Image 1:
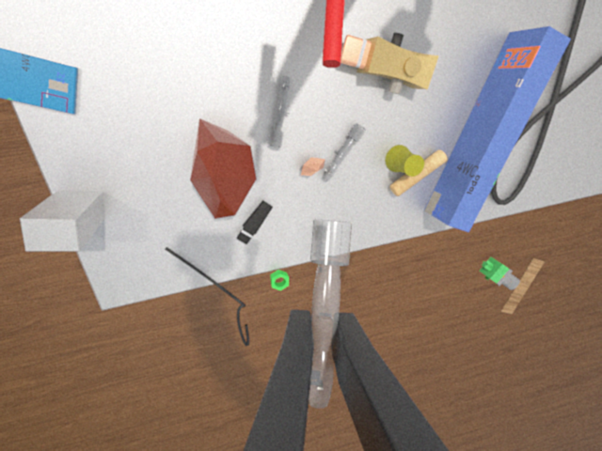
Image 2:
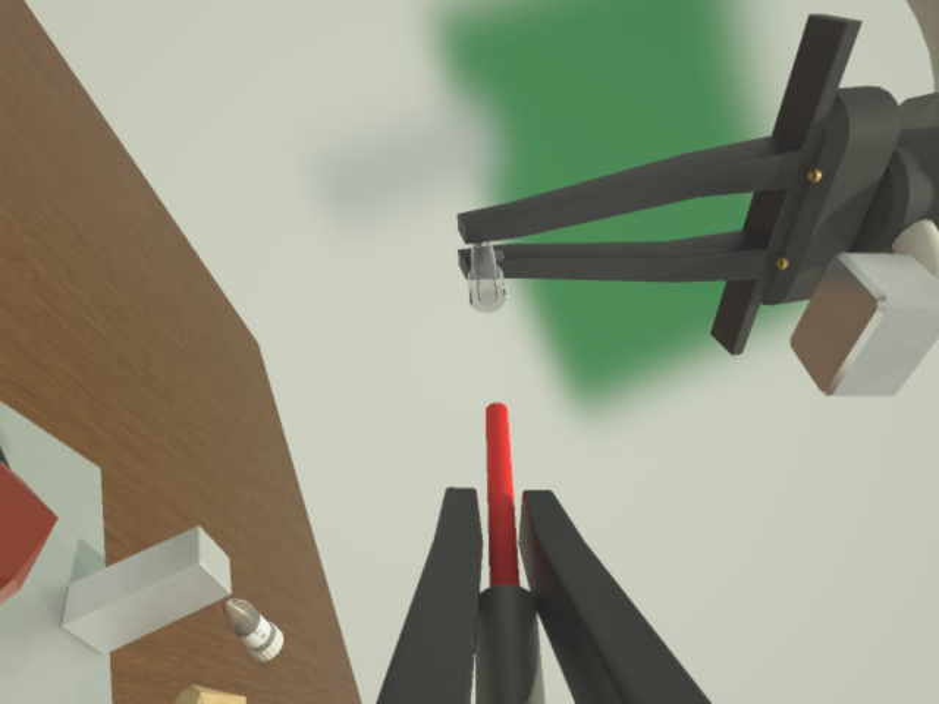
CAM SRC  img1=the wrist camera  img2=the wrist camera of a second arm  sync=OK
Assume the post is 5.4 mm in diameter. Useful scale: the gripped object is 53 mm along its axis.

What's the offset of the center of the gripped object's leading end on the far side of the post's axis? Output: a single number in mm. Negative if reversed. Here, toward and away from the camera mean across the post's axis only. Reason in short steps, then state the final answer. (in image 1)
Image 1: leading end at (332, 220), post at (331, 64)
Image 2: leading end at (487, 298), post at (496, 410)
Let g be the gap along the axis, d the offset away from image 1's camera, and s the offset to the right in image 1
s ≈ 3.2 mm
In image 1 it looks 40.8 mm out along the axis: 0.9 g + 0.43 d - 0.01 s = 40.8
In image 2 it looks -1.0 mm across the axis (right is positive): -0.99 d + 0.17 s = -1.0
Solving: g = 44.6 mm, d = 1.6 mm
Answer: 1.6
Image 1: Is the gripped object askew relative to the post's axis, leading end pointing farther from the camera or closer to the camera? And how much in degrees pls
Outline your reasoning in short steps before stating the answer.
If it were straight, the gripped object would be seen about 87° from end-on
It's seen about 90° from end-on
Its back end leans 90 - 87 = 3° farther from the camera, so its leading end points closer to the camera
Answer: 3 deg closer
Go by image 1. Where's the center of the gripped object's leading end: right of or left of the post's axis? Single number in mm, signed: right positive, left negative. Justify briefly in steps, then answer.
Leading end at (332, 220), post at (331, 64)
Gap along the axis ≈ 44.5 mm
Pushed straight on, it lands at (342, 66)
Its miss has a component of 11.4 px right
Scale that way ≈ 3.5 px/mm
Offset = 11.4 / 3.5 = 3.3 mm
Answer: 3.3
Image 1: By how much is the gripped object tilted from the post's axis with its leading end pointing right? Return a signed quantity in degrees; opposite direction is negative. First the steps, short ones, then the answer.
Leading end at (332, 220)
50 mm back along its center line: (318, 392)
If it were straight, that would be at (321, 396)
The difference has a component of 2.7 px left
At about 3.52 px/mm, that's 2.7 / 3.52 = 0.8 mm
Its back end leans asin(0.8 / 50) = 1° that way, so its leading end points right
Answer: 1
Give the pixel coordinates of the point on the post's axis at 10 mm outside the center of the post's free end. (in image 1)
(329, 98)
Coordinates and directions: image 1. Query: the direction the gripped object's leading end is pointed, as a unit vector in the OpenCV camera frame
[0.08, -1.00, -0.02]
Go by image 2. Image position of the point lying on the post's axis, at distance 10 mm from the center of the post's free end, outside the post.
(495, 383)
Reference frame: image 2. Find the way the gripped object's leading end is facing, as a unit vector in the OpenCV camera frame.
[0.03, 0.60, -0.80]
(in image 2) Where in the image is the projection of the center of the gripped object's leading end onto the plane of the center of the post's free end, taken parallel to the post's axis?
(491, 400)
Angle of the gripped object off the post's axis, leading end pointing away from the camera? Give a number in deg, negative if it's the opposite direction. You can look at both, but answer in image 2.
0
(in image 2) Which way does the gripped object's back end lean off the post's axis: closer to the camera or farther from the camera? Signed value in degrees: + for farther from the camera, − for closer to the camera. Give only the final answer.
0
